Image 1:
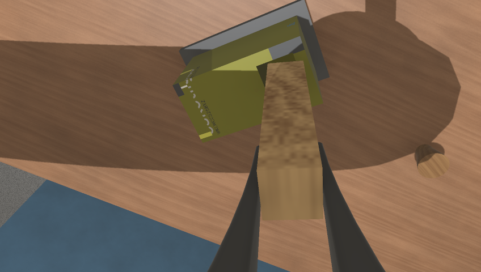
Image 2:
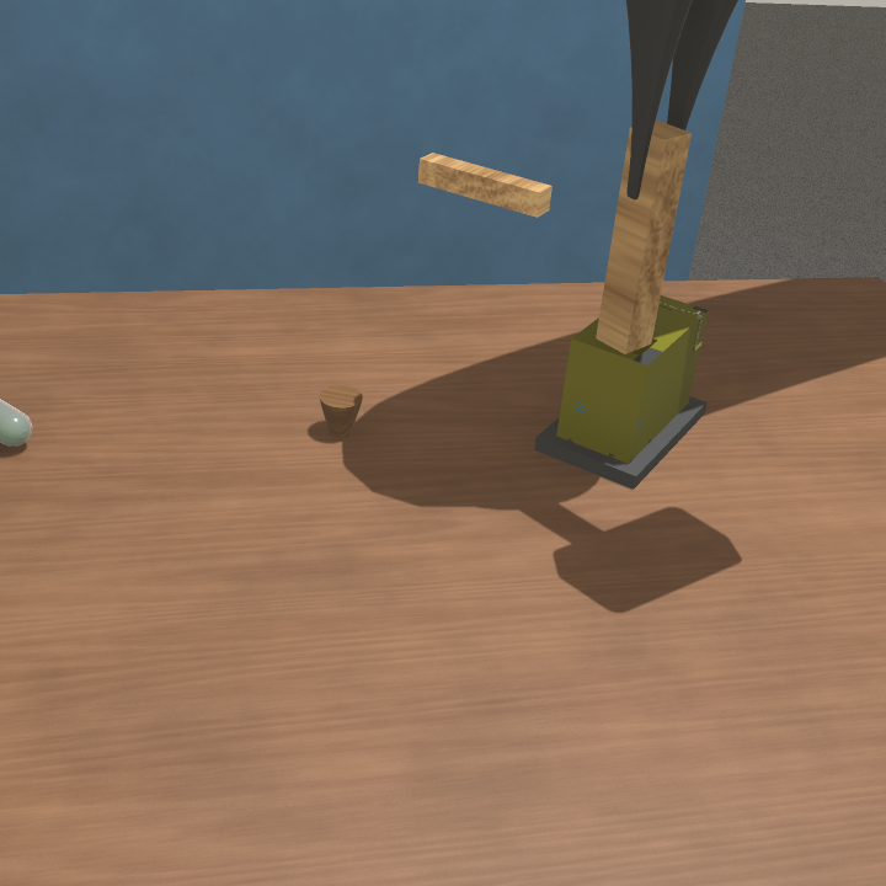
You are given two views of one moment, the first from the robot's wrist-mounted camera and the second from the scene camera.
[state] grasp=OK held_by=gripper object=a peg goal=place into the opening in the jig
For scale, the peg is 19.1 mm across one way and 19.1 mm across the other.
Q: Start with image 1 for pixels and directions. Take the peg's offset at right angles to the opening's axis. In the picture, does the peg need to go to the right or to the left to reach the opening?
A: It needs to go to the left.
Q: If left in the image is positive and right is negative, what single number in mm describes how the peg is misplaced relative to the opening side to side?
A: -3.0 mm
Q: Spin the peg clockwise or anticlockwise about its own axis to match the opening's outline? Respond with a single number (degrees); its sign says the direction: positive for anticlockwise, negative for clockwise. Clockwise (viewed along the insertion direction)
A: 16.3
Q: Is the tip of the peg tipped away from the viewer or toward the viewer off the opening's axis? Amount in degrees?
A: Away, 0.2°
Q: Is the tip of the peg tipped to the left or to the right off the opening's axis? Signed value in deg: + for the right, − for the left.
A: -0.4
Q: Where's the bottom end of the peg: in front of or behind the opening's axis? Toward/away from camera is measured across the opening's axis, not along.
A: Behind
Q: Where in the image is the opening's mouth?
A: [280, 76]
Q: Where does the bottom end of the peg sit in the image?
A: [286, 78]
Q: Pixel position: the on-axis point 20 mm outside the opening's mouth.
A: [280, 90]
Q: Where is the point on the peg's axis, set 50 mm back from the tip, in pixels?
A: [287, 118]
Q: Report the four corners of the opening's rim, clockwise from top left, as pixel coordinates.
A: [256, 66], [292, 52], [305, 87], [269, 99]
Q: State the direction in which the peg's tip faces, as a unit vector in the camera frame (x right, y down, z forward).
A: [0.10, -0.47, 0.88]
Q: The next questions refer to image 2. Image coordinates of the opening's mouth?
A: [629, 341]
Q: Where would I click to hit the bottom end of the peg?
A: [623, 341]
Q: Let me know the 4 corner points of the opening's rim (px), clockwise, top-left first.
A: [600, 342], [619, 327], [658, 340], [640, 355]
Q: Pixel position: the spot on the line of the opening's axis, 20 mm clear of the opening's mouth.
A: [636, 303]
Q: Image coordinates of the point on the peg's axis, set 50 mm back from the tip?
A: [640, 245]
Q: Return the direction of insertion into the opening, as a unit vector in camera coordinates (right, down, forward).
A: [-0.08, 0.84, 0.54]
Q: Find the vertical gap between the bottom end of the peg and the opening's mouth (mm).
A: 0.2 mm
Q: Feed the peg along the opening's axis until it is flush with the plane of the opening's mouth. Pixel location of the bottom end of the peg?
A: [623, 341]
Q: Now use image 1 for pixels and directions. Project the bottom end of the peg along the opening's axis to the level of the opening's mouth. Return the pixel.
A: [286, 78]
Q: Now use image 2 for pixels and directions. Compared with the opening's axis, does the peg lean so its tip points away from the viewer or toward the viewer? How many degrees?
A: Away, 0.4°
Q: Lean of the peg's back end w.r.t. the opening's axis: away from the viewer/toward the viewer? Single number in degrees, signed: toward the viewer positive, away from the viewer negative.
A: 0.4
